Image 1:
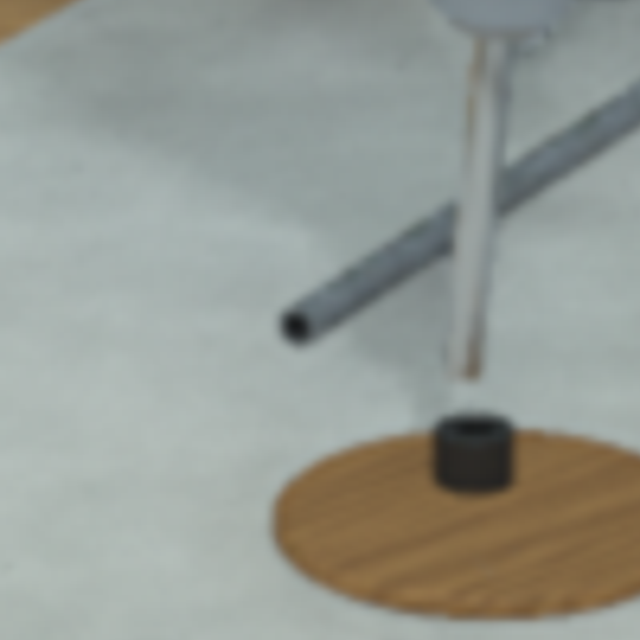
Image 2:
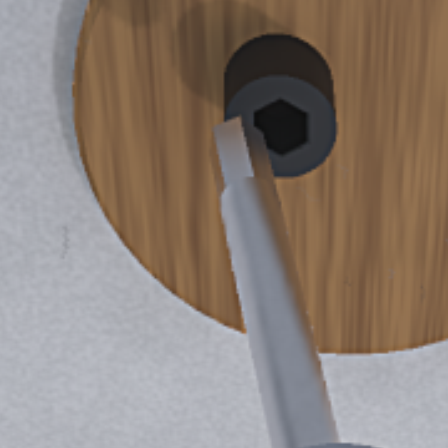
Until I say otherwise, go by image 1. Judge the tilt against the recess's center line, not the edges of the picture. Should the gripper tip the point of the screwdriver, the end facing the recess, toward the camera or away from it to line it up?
Toward the camera

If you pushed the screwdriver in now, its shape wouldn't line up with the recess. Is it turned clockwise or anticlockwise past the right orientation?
It's turned clockwise past it.

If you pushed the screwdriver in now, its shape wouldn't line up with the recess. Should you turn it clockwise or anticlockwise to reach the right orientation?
Turn it anticlockwise.

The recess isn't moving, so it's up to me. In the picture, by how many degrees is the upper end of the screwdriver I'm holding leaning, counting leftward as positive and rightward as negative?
-5°

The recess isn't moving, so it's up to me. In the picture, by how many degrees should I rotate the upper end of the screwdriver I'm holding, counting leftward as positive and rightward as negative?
5°

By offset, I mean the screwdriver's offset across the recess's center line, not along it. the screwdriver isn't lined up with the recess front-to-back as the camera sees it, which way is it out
back, away from the camera

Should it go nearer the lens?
Yes

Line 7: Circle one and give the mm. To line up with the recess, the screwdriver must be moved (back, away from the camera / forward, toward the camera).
Forward, toward the camera, 4.5 mm

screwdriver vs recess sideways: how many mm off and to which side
1.6 mm, left

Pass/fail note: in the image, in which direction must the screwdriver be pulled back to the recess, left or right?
Right

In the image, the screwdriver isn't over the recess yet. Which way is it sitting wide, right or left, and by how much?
Left, 1.6 mm
